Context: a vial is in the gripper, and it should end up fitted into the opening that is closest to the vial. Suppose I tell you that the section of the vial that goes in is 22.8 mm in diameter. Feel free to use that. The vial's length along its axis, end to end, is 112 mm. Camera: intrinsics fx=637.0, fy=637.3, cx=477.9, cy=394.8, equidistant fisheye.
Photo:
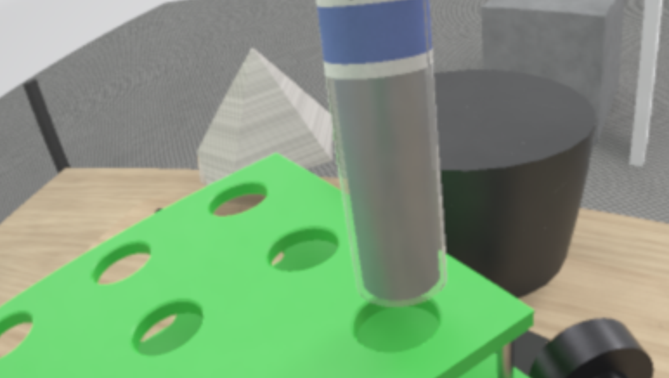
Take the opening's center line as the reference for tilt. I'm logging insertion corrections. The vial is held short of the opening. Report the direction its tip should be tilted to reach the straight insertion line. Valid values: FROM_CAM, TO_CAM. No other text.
FROM_CAM

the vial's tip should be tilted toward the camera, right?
no

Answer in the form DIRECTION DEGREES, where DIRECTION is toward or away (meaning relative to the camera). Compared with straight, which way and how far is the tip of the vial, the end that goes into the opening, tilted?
toward 7

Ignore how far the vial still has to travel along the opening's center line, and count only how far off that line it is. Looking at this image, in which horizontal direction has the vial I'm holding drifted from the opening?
To the right.

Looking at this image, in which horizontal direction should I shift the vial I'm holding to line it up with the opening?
To the left.

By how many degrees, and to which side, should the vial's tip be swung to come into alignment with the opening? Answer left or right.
2 degrees, right

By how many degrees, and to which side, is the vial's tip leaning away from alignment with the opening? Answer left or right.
2 degrees, left
